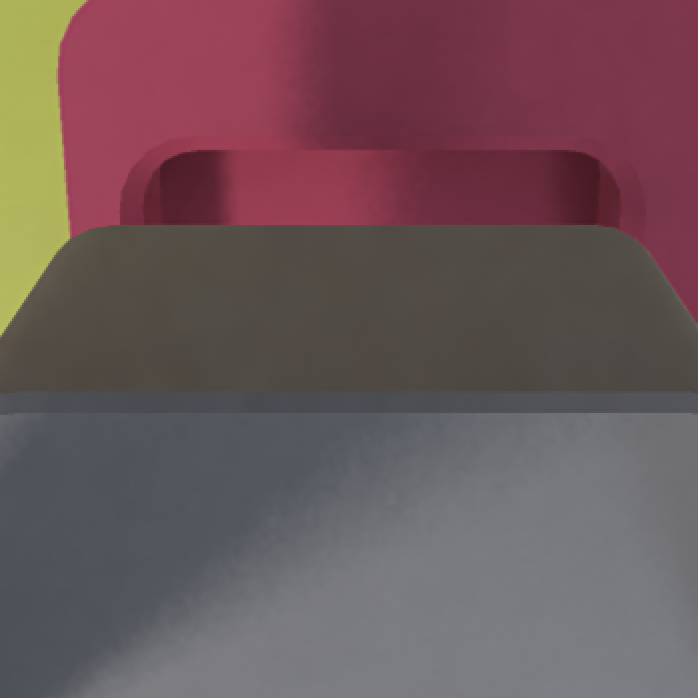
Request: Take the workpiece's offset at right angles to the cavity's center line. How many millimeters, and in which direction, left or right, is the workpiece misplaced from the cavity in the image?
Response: 3 mm, left
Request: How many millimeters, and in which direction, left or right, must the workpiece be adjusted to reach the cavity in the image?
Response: 3 mm, right
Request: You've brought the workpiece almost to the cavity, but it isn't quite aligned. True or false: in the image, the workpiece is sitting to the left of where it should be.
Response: True
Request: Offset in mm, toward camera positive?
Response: 3 mm
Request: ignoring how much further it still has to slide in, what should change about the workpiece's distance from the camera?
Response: make it farther
